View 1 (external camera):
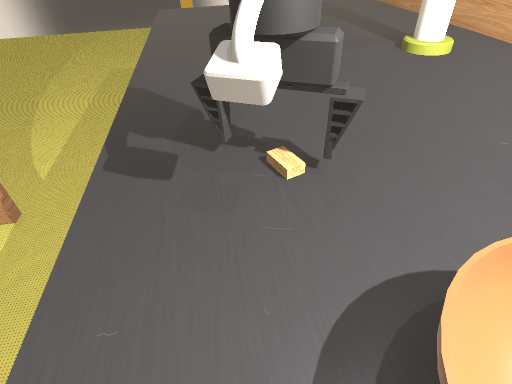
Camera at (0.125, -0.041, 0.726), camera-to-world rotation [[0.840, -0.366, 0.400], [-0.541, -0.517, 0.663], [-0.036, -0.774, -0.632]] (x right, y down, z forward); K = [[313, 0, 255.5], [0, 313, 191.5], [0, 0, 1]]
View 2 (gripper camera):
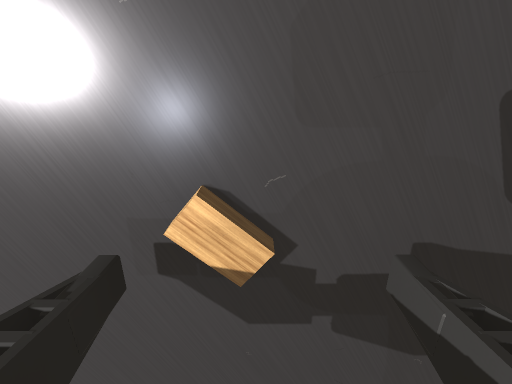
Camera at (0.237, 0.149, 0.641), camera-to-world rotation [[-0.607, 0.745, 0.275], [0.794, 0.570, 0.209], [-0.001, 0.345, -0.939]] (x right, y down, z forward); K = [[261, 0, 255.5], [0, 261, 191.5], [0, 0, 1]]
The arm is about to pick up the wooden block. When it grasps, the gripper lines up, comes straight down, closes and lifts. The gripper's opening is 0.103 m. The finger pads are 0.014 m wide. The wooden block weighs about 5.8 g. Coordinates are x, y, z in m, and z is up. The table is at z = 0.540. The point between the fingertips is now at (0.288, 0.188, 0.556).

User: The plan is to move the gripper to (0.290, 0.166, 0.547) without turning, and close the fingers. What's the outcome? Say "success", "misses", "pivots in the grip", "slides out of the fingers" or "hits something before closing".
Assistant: success
